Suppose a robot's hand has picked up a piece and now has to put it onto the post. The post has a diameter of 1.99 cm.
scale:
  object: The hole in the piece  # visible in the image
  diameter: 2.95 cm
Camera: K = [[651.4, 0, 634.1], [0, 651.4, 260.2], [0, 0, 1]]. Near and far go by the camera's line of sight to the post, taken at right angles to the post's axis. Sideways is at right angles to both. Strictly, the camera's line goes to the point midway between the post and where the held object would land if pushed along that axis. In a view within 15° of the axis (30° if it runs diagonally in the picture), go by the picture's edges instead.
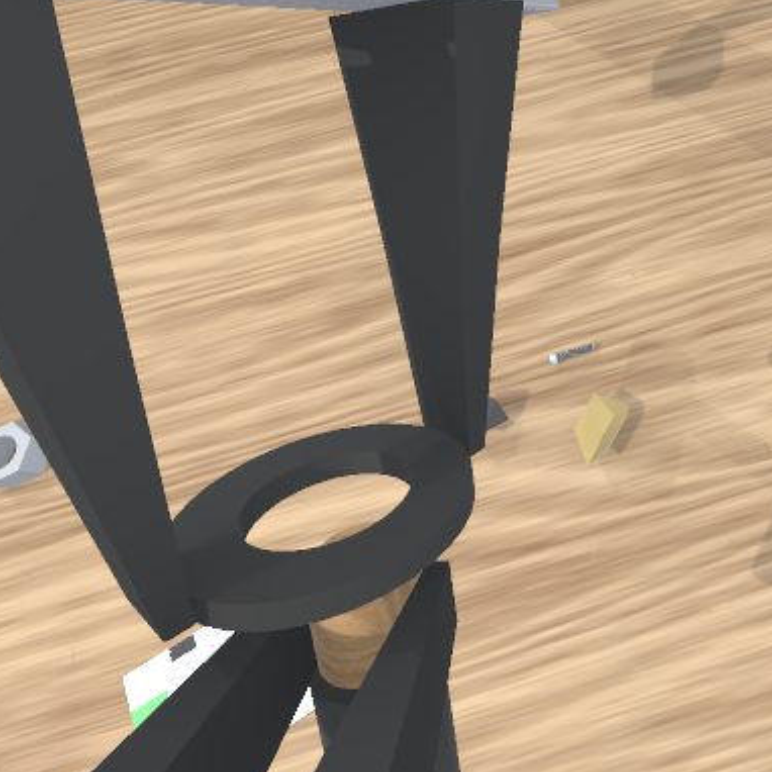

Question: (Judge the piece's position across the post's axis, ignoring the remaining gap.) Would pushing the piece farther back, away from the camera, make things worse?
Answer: Yes

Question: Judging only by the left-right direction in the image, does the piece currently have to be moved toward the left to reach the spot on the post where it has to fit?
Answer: No

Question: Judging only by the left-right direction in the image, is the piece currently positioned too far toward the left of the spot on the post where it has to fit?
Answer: Yes
